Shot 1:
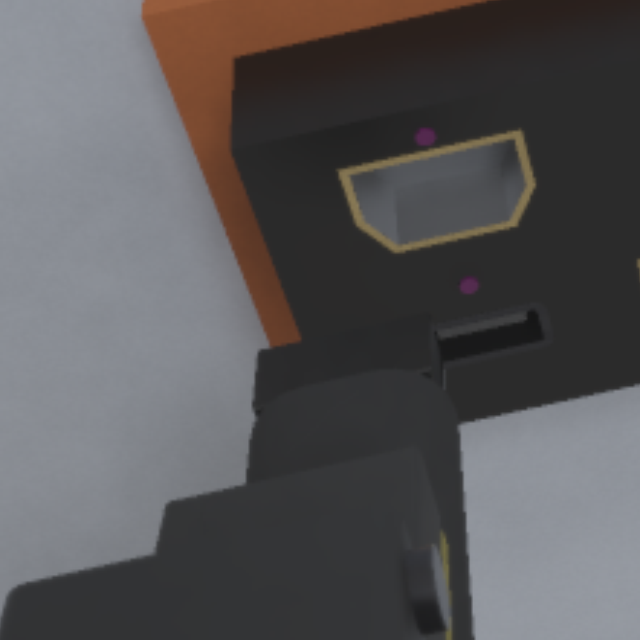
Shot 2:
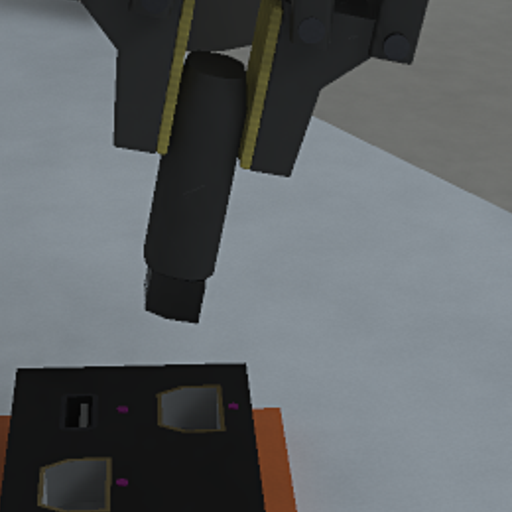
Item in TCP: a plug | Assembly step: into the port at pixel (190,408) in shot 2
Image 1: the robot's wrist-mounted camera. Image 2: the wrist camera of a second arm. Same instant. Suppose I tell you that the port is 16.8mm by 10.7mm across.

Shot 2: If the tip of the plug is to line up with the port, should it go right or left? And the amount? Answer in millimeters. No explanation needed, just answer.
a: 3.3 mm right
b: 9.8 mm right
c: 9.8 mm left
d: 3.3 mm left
a
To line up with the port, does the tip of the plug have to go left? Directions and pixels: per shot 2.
no
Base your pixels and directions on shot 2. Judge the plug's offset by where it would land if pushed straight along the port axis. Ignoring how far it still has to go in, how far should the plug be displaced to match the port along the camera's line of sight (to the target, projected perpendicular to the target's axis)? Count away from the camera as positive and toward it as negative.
-10.2 mm
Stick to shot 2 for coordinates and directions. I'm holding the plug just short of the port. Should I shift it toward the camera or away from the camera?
I should shift it toward the camera.
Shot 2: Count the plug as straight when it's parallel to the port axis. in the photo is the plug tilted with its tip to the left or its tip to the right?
left
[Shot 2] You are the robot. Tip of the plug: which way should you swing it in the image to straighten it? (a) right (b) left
a
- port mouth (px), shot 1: (442, 195)
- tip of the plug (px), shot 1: (356, 373)
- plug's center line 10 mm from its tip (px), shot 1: (355, 444)
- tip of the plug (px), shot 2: (170, 301)
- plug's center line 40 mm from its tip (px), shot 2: (209, 103)
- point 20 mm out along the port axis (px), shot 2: (188, 313)
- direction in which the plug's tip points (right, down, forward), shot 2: [-0.23, 0.87, 0.44]
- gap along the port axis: 17.6 mm
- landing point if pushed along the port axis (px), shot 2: (172, 384)
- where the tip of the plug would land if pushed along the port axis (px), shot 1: (350, 240)
